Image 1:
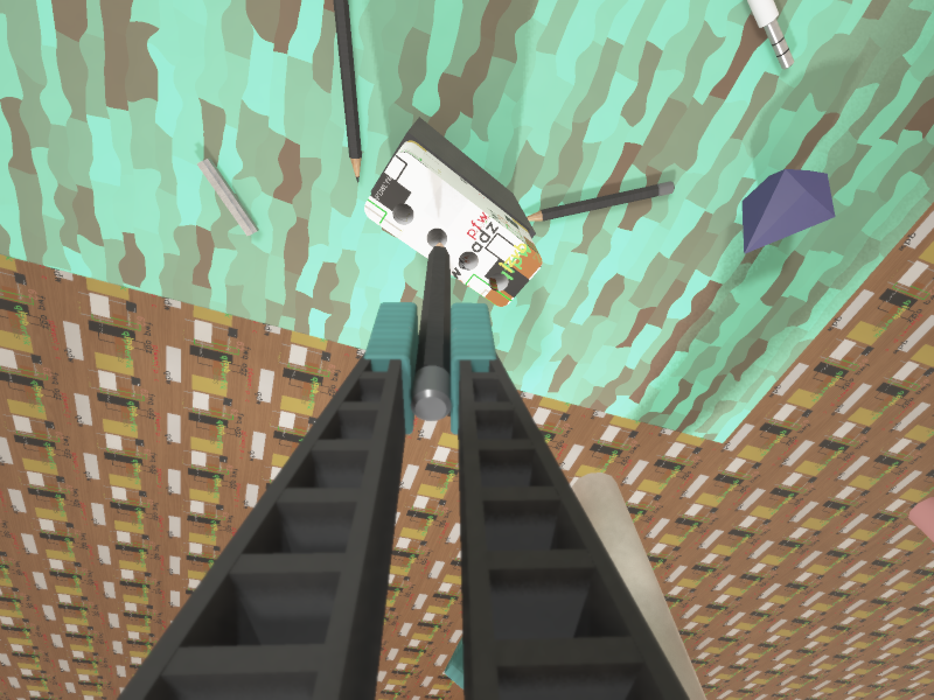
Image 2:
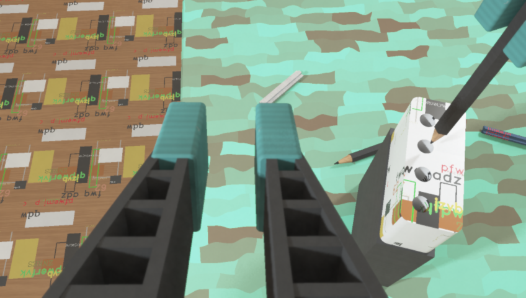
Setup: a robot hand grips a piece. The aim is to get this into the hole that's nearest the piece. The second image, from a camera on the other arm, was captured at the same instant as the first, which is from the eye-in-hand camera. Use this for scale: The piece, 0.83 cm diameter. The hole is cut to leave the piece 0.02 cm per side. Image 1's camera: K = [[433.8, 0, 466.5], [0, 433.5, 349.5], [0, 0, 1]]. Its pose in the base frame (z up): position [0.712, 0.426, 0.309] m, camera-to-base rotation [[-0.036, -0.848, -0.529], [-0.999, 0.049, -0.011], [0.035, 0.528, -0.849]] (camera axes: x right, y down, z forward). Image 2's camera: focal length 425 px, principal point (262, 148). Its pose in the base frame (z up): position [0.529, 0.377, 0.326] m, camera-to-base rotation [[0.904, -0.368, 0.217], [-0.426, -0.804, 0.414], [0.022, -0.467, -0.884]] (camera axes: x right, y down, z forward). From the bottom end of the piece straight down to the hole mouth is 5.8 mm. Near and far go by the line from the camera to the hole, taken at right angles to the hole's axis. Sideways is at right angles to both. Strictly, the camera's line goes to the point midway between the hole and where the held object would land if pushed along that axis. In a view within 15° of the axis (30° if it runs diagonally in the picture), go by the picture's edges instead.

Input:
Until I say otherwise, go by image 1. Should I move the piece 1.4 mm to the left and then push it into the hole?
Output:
Yes. It's already straight, so go ahead.
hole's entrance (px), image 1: (437, 238)
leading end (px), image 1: (440, 242)
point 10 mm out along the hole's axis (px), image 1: (436, 246)
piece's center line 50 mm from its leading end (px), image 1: (437, 294)
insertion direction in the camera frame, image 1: [-0.04, -0.53, 0.85]
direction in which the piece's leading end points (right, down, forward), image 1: [-0.04, -0.53, 0.85]
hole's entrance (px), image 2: (425, 146)
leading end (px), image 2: (430, 143)
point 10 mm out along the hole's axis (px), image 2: (432, 137)
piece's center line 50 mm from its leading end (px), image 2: (476, 84)
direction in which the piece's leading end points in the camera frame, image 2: [-0.02, 0.47, 0.88]
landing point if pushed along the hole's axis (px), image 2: (426, 148)
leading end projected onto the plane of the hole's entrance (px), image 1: (440, 238)

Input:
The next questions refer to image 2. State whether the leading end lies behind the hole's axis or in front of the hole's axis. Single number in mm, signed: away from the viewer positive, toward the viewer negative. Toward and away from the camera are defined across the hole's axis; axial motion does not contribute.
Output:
-0.6

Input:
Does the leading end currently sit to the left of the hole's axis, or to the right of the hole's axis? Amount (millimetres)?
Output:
right, 1.2 mm
